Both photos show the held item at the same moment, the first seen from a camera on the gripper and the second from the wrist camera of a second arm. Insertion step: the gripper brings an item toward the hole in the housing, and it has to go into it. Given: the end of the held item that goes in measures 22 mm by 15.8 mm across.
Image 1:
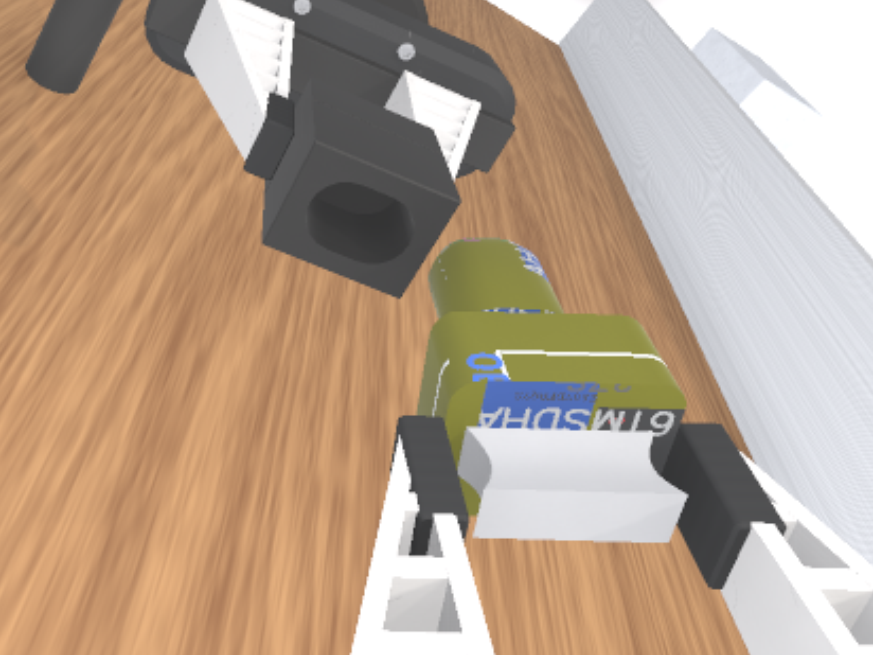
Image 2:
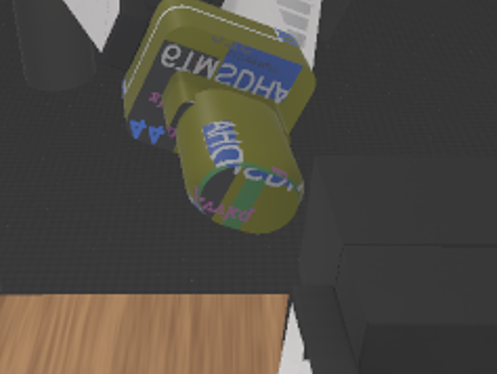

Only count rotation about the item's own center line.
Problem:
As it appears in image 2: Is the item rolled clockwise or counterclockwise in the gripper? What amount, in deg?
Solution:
0°

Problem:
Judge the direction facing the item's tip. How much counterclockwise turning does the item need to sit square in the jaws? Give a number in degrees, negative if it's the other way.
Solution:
0
